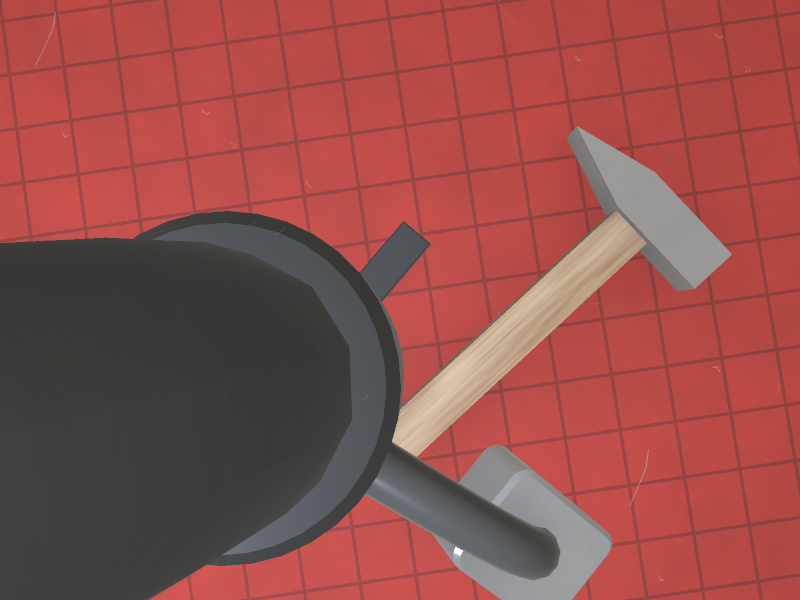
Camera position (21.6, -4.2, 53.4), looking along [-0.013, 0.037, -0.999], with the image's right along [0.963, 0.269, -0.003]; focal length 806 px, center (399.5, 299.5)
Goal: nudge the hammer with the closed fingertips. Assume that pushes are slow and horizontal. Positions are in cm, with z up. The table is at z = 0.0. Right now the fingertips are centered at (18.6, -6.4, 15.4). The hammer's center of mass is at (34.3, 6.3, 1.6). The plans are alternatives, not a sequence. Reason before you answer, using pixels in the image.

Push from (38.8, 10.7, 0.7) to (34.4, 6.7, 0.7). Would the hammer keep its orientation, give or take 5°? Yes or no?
Center of mass: (636, 228)
Path: (715, 185) to (635, 224)
Looking along the push, its line passes 0.3 cm right of the center of mass.
That leaves almost no lever to turn it.
Answer: Yes

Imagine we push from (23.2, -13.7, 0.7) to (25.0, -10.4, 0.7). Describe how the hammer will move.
Center of mass: (636, 228)
Path: (387, 480) to (427, 438)
Looking along the push, its line passes 0.1 cm left of the center of mass.
That leaves almost no lever to turn it.
Answer: It slides along with almost no turn.
